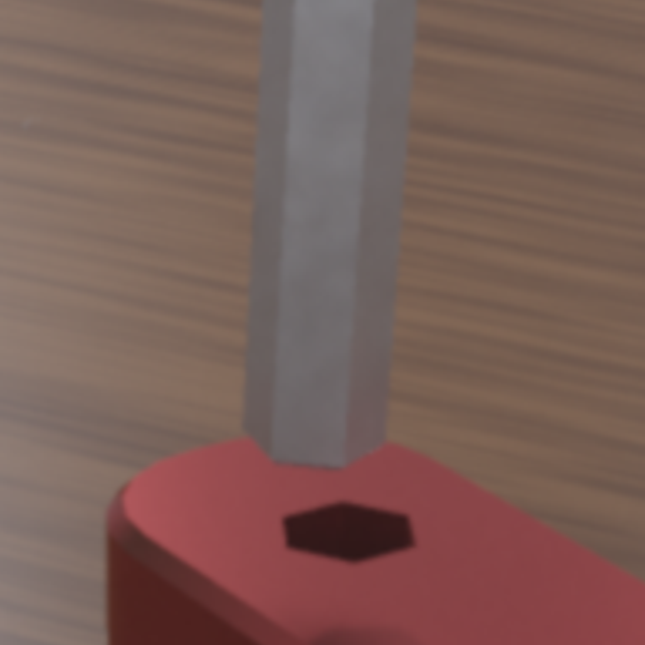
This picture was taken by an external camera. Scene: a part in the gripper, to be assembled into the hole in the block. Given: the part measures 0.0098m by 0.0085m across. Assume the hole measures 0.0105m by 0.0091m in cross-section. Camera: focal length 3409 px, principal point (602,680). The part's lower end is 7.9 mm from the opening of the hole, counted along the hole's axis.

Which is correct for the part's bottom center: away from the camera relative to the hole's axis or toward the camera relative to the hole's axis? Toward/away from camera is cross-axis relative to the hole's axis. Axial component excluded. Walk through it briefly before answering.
Bottom at (313,443), hole at (348,531)
Gap along the axis ≈ 7.9 mm
Pushed straight in, it lands at (311,548)
Its miss has a component of 17.7 px toward the camera
Scale that way ≈ 6.08 px/mm
Offset = 17.7 / 6.08 = 2.9 mm
Answer: Toward
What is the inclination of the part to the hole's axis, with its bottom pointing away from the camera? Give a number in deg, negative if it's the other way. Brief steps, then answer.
If it were straight, the part would be seen about 66° from end-on
It's seen about 64° from end-on
Its top leans 66 - 64 = 2° toward the camera, so its bottom points away from the camera
Answer: 2
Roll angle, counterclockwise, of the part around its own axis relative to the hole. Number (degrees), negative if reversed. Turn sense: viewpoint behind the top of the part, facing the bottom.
20
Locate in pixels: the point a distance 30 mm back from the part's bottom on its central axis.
(338,24)
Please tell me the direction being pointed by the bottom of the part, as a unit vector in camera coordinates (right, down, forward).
[-0.10, 0.86, 0.50]
